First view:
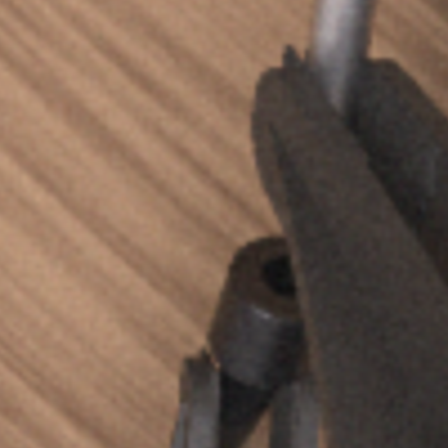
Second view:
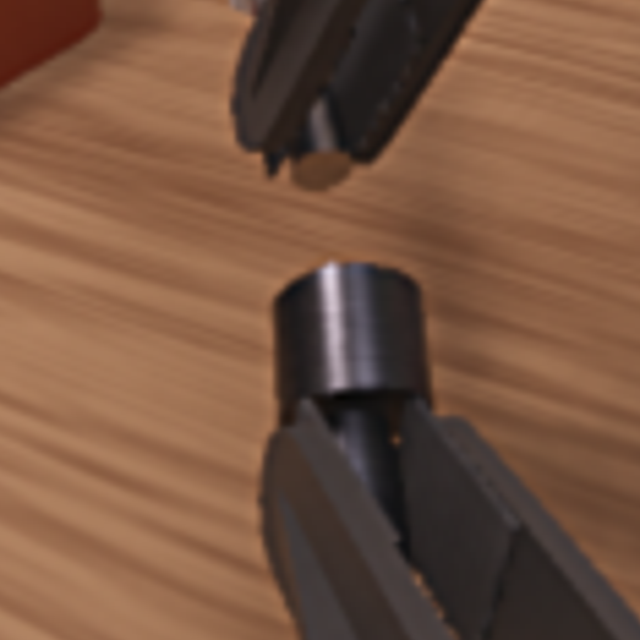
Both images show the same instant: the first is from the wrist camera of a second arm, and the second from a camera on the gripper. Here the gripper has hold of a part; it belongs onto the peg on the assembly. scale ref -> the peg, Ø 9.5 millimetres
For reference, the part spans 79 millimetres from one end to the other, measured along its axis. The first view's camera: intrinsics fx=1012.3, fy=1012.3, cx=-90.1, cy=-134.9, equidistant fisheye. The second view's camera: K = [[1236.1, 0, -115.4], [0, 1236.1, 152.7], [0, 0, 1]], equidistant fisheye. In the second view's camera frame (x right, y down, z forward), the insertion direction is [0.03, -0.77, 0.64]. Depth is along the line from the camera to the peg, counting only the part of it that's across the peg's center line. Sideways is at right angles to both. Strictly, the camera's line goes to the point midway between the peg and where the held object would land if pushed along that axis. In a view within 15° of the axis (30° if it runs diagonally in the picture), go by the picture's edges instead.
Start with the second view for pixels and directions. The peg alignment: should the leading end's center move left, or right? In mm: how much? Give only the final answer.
right, 0.6 mm
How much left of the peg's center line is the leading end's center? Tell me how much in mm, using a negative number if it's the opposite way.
+0.6
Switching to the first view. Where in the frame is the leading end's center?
[289, 276]
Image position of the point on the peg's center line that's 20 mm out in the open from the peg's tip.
[291, 278]
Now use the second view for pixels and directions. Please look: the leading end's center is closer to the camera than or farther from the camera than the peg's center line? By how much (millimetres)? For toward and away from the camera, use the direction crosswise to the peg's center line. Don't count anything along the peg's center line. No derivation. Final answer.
farther, 1.5 mm
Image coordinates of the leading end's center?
[347, 300]
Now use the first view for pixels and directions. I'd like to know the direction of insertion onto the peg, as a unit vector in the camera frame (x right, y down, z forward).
[-0.03, -0.95, -0.32]
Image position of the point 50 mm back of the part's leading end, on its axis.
[220, 440]
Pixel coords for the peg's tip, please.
[312, 182]
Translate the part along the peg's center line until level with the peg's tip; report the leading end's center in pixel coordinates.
[311, 176]
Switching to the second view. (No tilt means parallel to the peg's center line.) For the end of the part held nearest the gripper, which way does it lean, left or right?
left
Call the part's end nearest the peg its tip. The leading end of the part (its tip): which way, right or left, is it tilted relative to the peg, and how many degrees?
Right, 6°
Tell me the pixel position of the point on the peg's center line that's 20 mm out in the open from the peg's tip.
[348, 286]
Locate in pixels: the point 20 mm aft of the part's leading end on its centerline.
[356, 437]
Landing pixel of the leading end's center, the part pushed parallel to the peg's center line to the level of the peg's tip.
[319, 178]
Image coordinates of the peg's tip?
[322, 171]
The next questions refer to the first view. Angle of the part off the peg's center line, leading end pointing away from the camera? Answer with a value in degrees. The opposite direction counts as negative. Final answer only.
-4
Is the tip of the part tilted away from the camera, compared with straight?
No
